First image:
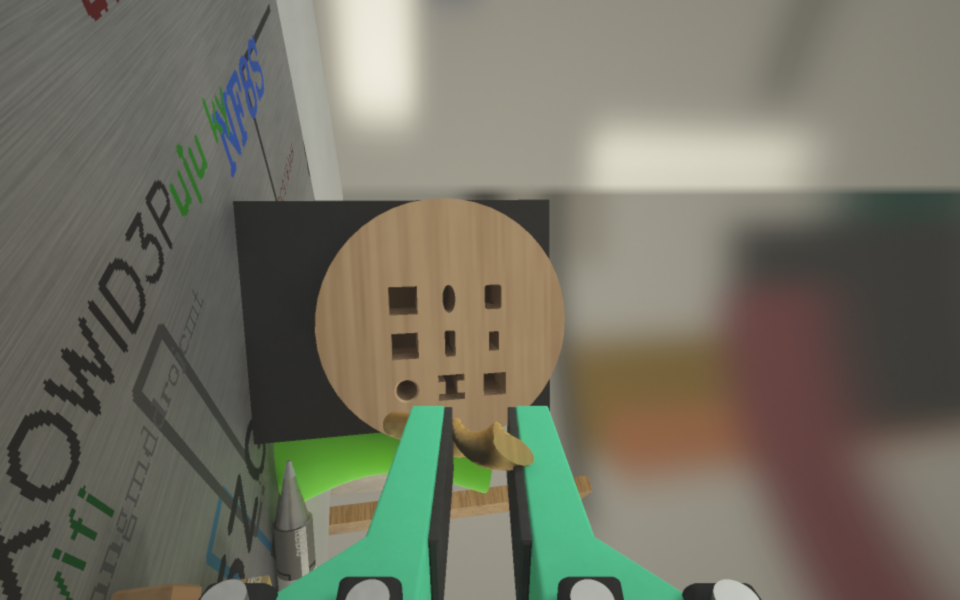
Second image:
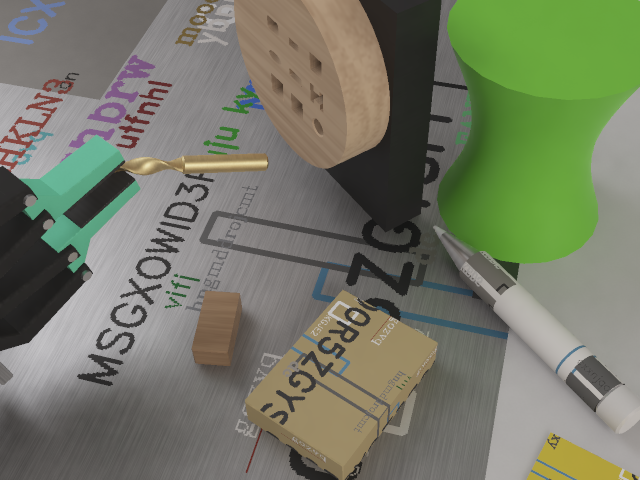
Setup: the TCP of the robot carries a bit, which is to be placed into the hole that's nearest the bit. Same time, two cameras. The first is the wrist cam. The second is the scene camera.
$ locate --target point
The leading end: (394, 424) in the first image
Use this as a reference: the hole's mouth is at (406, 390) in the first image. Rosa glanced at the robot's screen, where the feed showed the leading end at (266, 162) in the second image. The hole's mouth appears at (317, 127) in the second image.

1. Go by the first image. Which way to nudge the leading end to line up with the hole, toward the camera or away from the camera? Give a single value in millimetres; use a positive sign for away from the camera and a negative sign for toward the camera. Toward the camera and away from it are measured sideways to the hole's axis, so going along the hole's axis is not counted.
-1.5
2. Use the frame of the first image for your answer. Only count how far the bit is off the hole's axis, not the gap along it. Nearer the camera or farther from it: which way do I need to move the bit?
Nearer the camera.
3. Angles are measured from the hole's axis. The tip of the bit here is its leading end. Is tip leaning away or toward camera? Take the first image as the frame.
away
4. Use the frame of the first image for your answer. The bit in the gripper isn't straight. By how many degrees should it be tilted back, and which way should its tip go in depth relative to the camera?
18°, tip toward the camera
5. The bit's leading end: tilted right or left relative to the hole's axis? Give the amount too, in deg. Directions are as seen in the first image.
Left, 13°
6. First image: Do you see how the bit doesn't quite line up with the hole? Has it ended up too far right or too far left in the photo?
It's ended up too far left.
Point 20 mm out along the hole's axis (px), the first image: (408, 409)
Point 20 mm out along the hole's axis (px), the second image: (279, 144)
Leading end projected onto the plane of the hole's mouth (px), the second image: (319, 137)
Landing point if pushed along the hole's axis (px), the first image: (394, 395)
